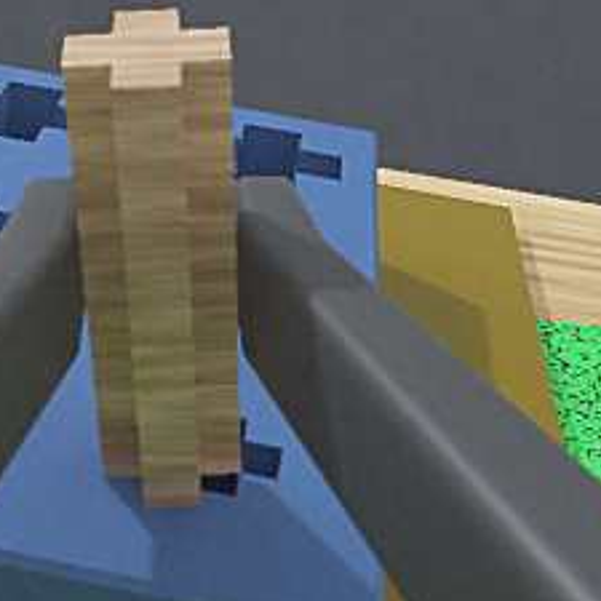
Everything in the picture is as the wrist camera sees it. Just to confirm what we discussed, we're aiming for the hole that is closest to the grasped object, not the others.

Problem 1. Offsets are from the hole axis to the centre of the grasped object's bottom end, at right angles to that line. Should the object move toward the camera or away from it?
away
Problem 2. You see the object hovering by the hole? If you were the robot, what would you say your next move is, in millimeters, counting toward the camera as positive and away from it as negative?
-6 mm
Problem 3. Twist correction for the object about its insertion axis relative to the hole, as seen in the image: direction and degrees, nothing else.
clockwise 9°
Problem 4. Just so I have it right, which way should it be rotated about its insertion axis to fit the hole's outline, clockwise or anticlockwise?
Clockwise
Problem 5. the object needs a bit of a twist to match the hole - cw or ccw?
cw
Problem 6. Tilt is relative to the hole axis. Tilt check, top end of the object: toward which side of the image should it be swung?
Right
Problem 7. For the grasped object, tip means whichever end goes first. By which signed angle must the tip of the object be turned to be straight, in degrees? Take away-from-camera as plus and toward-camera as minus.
-9°
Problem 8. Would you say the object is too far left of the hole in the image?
Yes
